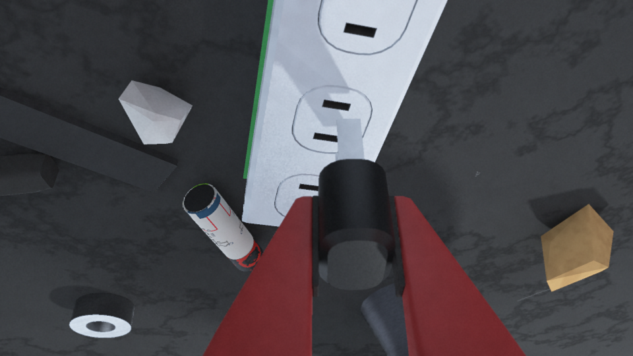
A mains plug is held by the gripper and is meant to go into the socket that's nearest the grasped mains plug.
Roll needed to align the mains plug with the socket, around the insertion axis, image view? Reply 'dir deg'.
cw 12
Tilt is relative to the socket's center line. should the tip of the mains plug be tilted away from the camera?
no
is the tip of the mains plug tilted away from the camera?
yes
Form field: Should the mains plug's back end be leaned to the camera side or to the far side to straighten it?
The back end should be leaned 3° to the far side.
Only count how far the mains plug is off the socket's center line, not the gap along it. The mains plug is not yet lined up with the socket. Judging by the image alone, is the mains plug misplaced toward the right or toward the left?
Toward the right
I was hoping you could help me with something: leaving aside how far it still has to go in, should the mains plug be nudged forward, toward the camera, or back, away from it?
forward
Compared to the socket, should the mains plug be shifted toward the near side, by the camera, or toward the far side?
Toward the near side, 1.5 mm.
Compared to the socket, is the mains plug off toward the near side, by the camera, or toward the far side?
Toward the far side, 1.5 mm.
